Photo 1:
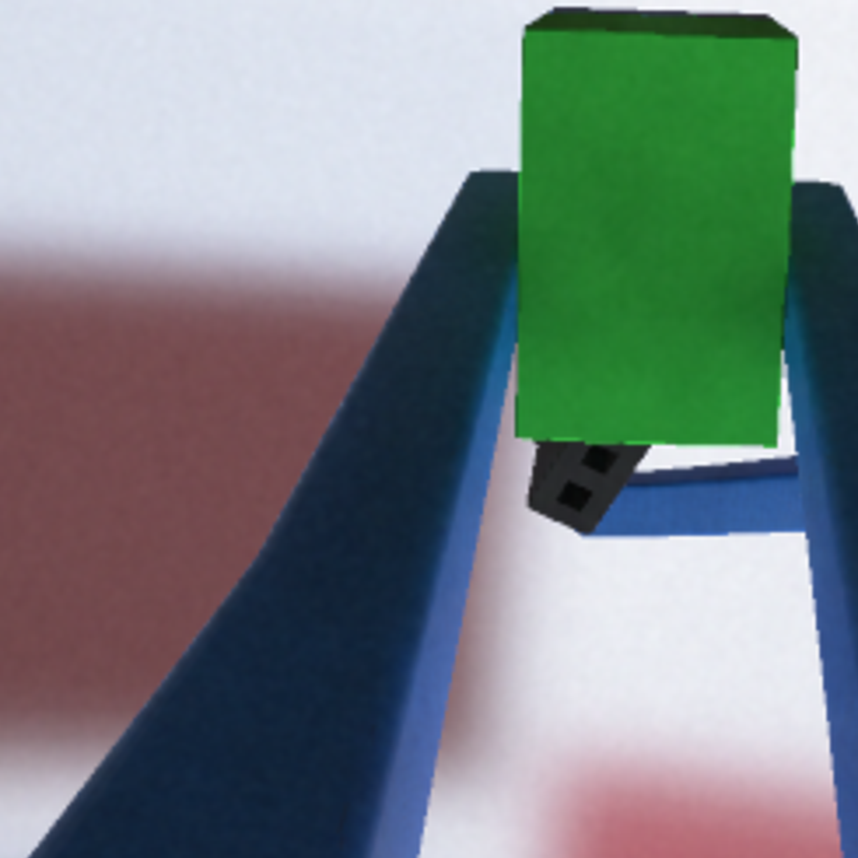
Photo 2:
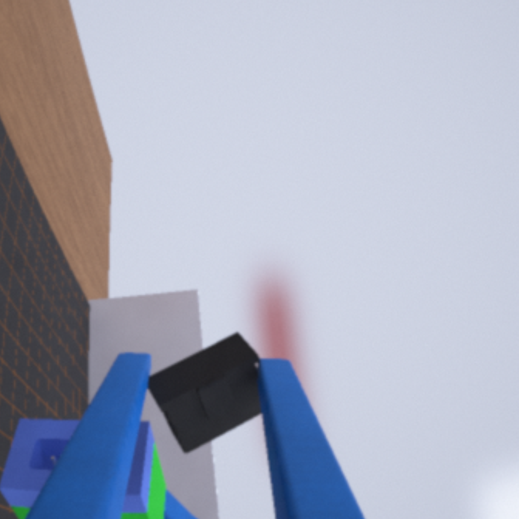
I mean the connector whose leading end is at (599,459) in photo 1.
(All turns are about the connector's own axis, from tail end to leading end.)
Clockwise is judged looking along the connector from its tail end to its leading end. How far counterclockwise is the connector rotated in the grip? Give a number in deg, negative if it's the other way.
+27.3

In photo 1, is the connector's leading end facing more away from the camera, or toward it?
Toward

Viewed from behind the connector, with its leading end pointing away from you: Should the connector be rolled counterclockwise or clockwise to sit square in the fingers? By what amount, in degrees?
27.3 deg clockwise

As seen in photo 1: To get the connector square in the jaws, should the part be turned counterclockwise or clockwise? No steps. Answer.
Counterclockwise

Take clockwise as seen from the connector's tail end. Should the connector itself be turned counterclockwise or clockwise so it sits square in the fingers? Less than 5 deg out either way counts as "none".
Clockwise
